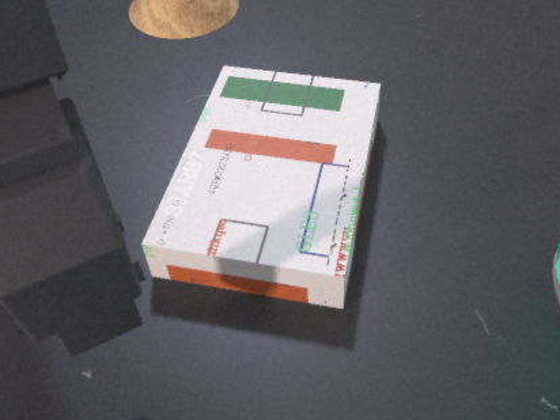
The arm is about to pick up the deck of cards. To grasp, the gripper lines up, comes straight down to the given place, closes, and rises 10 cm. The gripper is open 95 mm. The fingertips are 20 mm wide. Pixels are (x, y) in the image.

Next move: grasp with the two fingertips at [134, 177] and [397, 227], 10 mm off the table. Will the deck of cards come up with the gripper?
Yes
